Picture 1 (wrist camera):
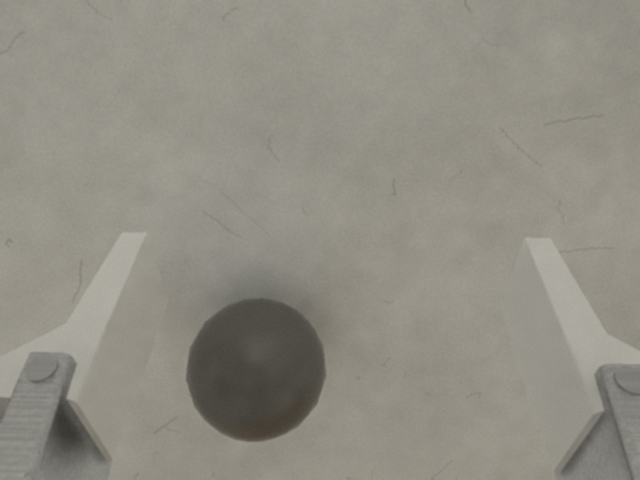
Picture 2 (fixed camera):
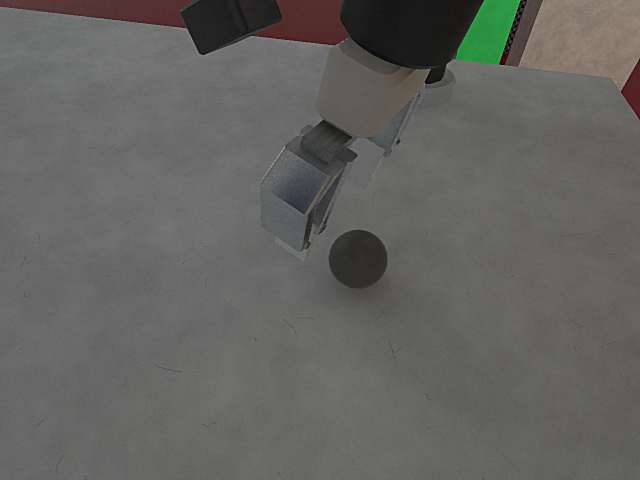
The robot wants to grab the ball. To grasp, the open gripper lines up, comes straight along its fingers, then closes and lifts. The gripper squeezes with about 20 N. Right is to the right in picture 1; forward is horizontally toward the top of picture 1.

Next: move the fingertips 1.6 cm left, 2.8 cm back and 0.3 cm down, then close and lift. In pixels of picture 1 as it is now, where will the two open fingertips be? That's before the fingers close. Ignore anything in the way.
[115, 359] and [423, 366]

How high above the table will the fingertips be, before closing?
2.3 cm

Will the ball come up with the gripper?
Yes.

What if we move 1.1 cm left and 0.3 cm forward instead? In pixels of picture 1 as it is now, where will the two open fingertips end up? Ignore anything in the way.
[104, 258] and [458, 263]

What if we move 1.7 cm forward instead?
[145, 194] and [526, 199]

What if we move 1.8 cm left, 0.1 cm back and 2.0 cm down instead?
[115, 232] and [414, 236]

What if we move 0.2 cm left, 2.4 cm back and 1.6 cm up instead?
[139, 408] and [504, 416]
